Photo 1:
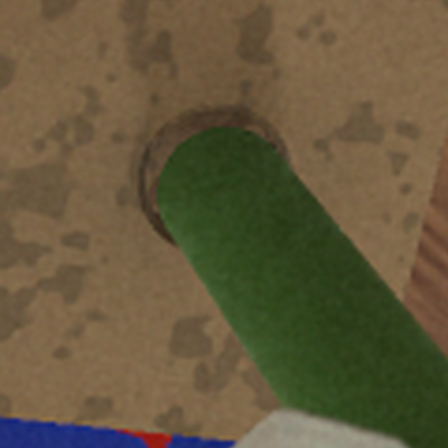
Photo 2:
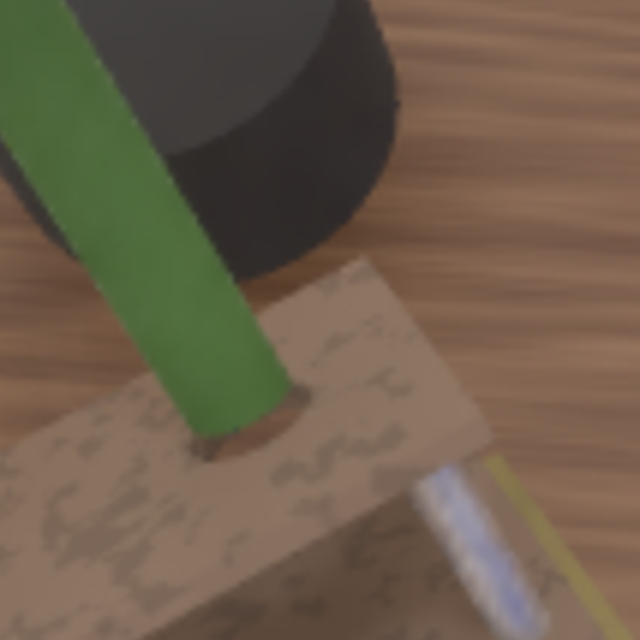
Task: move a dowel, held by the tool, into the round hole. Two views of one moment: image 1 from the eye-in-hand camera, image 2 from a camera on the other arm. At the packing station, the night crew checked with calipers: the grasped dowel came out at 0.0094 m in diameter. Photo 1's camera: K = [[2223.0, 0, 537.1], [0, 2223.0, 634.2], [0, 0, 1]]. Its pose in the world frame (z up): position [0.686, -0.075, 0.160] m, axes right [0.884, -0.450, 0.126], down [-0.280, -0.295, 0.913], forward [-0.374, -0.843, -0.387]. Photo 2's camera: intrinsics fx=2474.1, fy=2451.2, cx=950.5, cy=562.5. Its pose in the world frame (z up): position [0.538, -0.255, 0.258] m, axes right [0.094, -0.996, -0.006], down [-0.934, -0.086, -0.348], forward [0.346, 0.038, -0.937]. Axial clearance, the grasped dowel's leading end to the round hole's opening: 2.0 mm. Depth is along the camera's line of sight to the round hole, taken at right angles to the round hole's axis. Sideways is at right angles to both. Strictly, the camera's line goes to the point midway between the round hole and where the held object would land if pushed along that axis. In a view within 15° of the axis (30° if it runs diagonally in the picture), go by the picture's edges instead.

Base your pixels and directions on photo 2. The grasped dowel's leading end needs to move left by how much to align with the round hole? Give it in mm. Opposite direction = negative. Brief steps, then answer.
Tip at [239, 402], round hole at [250, 420]
Gap along the axis ≈ 2.0 mm
Pushed straight in, it lands at [251, 420]
Its miss has a component of 0.9 px right
Scale that way ≈ 12.1 px/mm
Offset = 0.9 / 12.1 = 0.1 mm
Answer: +0.1
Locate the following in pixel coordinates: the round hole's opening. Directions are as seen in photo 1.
[216, 180]
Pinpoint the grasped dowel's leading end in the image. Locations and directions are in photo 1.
[223, 192]
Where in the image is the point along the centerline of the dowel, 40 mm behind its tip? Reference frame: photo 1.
[399, 432]
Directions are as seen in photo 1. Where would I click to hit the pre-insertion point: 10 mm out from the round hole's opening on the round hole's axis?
[251, 229]
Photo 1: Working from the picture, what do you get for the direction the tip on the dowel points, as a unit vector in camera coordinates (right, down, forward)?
[-0.36, -0.49, 0.79]
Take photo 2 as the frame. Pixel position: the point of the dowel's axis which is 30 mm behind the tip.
[49, 96]
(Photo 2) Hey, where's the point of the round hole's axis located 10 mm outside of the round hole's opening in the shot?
[190, 325]
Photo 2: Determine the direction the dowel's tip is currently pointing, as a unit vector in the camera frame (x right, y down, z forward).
[0.32, 0.75, 0.57]
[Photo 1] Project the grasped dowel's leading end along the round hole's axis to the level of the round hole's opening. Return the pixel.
[216, 182]
